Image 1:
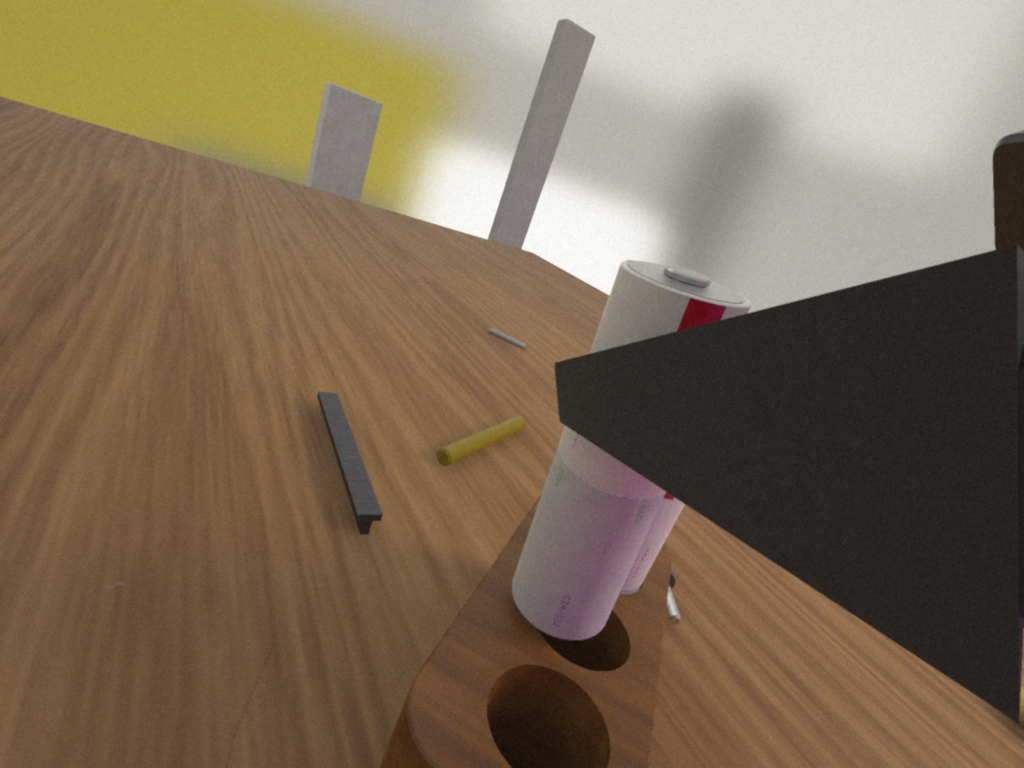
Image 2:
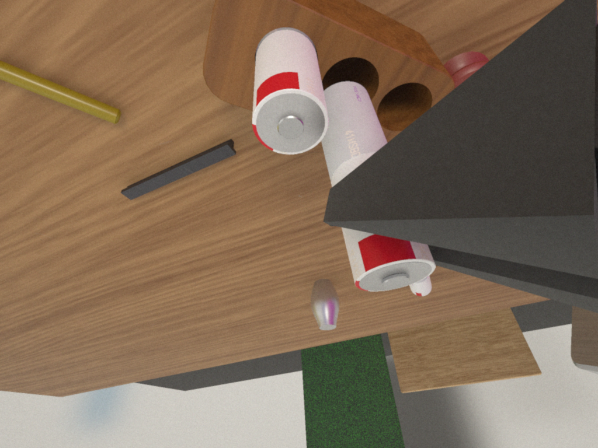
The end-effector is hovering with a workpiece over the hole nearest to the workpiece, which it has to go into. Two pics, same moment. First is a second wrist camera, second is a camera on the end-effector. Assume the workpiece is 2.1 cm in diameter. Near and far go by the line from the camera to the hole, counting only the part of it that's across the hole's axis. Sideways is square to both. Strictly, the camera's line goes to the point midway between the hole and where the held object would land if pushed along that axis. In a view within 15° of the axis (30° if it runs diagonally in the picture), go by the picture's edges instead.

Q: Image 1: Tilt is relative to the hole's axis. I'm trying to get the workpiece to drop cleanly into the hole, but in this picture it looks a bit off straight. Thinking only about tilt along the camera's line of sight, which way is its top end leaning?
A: Toward the camera
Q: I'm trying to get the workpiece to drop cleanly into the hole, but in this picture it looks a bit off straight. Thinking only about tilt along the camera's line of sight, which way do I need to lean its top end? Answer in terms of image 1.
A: Away from the camera
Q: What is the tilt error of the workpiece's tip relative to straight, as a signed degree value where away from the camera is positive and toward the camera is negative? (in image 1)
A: +6°
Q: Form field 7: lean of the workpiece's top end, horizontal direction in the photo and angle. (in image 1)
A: Left, 3°
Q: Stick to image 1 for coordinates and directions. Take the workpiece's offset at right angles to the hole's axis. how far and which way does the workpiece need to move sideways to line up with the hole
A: 6 mm right
